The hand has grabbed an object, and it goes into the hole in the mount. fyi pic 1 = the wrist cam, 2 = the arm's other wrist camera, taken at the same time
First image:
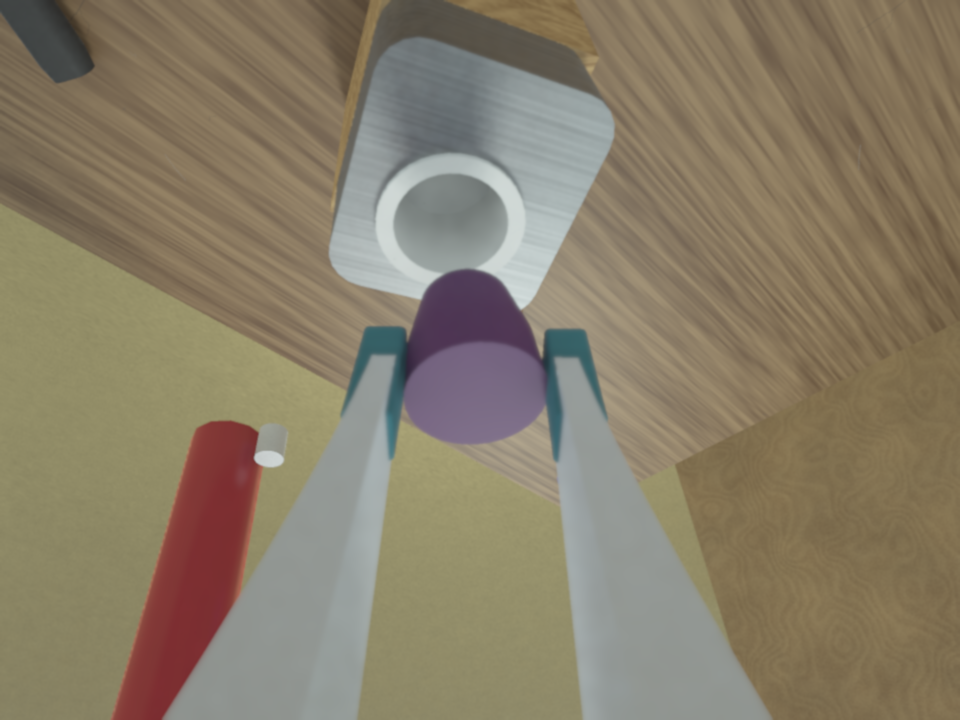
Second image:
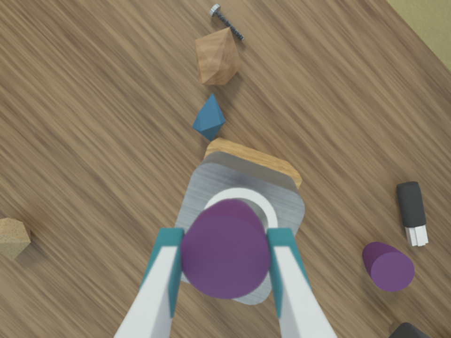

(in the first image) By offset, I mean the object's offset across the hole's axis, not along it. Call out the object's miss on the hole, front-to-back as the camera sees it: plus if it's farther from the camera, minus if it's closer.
+9.8 mm

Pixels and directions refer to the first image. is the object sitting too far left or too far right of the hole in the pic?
too far right

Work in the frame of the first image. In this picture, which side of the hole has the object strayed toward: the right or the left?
It has strayed toward the right.

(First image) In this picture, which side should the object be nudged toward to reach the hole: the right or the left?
It should be nudged toward the left.
